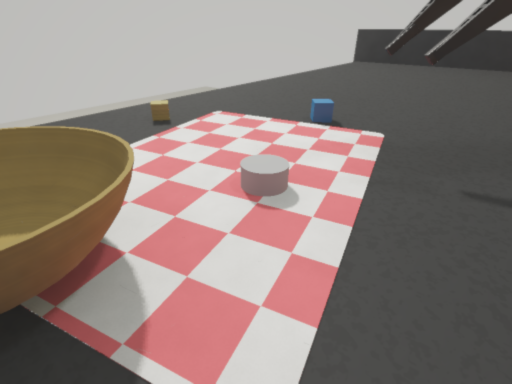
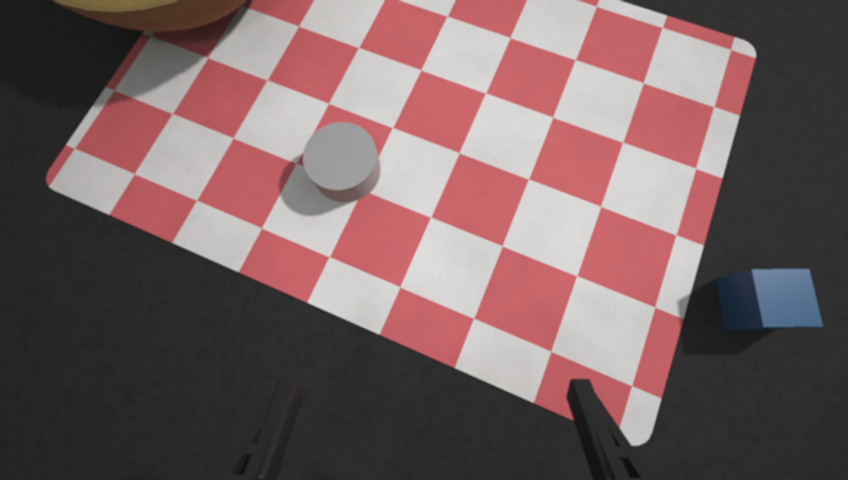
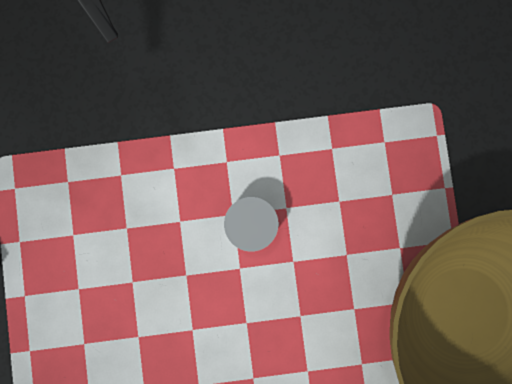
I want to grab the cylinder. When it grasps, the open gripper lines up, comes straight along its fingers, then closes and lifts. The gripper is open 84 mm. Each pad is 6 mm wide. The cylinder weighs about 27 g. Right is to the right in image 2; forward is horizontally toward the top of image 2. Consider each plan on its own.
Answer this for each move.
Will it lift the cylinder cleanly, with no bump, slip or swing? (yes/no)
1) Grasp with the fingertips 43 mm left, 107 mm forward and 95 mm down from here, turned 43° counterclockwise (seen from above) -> no
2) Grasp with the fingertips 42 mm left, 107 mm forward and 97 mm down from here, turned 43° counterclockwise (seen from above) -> no
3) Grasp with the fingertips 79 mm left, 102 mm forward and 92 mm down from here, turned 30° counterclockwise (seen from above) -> no
